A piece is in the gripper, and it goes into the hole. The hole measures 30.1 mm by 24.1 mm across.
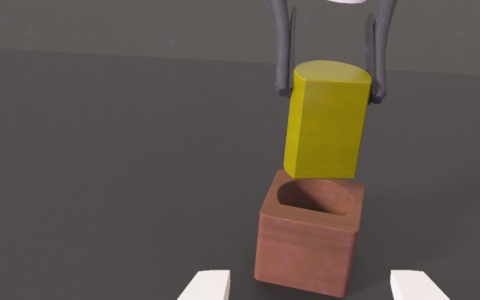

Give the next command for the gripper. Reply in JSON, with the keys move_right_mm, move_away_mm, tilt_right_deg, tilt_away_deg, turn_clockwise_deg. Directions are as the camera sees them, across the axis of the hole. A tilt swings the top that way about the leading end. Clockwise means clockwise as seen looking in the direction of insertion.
{"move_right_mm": 0.0, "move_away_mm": 0.0, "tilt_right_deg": 0, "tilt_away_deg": 0, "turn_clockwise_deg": 20}
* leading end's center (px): [319, 169]
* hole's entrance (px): [315, 197]
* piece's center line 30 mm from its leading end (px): [329, 96]
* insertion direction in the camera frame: [-0.10, 0.89, 0.44]
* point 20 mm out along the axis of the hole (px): [321, 153]
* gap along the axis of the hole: 13.0 mm
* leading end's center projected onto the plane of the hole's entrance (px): [315, 197]
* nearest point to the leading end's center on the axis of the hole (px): [319, 169]
